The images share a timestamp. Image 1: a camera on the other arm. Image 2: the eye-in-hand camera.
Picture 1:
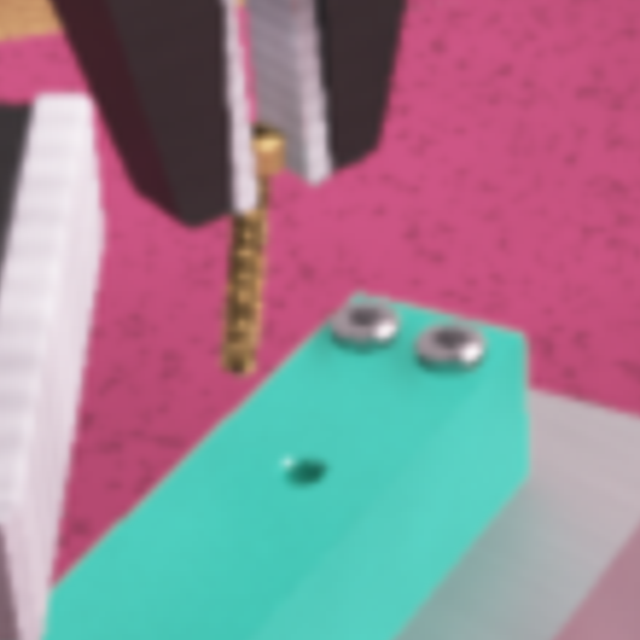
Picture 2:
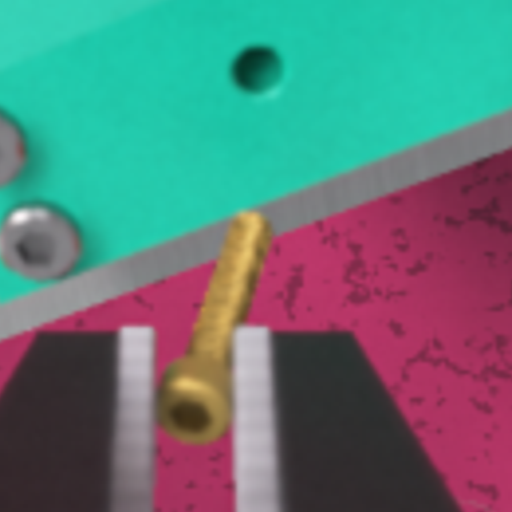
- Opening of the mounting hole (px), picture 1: (302, 470)
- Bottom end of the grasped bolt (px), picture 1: (237, 367)
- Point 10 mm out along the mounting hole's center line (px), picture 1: (291, 363)
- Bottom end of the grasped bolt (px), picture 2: (251, 230)
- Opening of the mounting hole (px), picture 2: (259, 72)
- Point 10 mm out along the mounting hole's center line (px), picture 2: (264, 148)
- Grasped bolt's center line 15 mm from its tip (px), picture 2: (207, 365)
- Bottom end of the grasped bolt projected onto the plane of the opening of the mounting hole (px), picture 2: (249, 190)
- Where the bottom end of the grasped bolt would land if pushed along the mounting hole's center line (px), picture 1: (244, 419)

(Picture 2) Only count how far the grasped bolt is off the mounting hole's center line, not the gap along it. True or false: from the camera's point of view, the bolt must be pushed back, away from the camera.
False

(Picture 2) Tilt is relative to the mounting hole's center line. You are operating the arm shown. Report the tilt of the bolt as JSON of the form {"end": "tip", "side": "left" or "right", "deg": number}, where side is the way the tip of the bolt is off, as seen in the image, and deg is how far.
{"end": "tip", "side": "right", "deg": 11.7}

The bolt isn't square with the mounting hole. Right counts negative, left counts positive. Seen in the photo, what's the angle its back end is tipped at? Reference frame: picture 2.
11.7°

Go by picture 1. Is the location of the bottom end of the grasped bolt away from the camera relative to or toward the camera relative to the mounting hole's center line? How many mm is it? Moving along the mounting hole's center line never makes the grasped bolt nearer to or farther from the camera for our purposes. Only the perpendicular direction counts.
Away, 7.8 mm

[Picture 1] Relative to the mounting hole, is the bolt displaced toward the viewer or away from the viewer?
Away from the viewer
